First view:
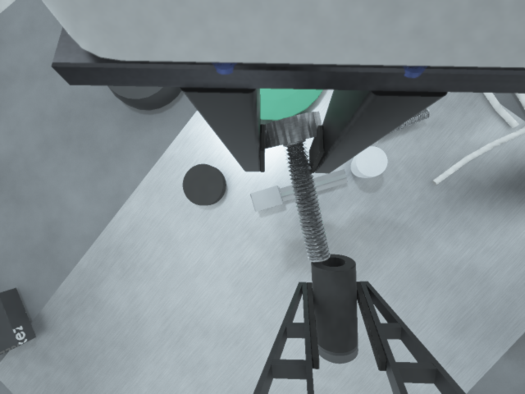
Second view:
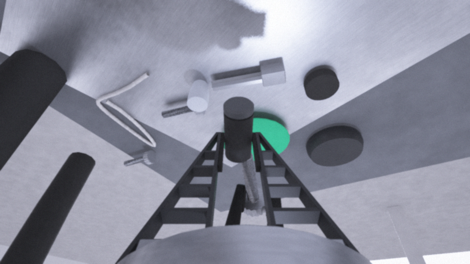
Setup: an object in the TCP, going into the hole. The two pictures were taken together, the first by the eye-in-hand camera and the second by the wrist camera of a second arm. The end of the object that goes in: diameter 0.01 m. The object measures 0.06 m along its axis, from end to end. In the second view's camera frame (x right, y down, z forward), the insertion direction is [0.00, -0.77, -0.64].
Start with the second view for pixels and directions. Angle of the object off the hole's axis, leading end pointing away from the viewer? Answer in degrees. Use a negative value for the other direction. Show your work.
Leading end at (246,155)
50 mm back along its center line: (253,198)
If it were straight, that would be at (244,196)
The difference has a component of 1.4 px toward the viewer
At about 0.99 px/mm, that's 1.4 / 0.99 = 1.4 mm
Its tail end leans asin(1.4 / 50) = 2° that way, so its leading end points away from the viewer
Answer: 2

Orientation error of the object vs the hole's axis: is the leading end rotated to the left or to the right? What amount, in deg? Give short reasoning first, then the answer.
Leading end at (246,155)
50 mm back along its center line: (253,198)
If it were straight, that would be at (244,196)
The difference has a component of 9.1 px to the right
At about 1.17 px/mm, that's 9.1 / 1.17 = 7.8 mm
Its tail end leans asin(7.8 / 50) = 9° that way, so its leading end points to the left
Answer: Left, 9°
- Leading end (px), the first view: (319,257)
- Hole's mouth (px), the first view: (333,261)
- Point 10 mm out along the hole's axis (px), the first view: (332,239)
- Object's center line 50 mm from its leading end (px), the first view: (294,143)
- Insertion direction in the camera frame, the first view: [0.08, 0.98, 0.16]
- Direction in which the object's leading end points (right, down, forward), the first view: [0.23, 0.96, 0.17]
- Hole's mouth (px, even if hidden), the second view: (238,153)
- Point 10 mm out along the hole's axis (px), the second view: (238,163)
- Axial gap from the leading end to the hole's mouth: 2.1 mm
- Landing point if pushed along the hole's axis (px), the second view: (246,153)
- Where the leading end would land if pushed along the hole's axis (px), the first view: (319,262)
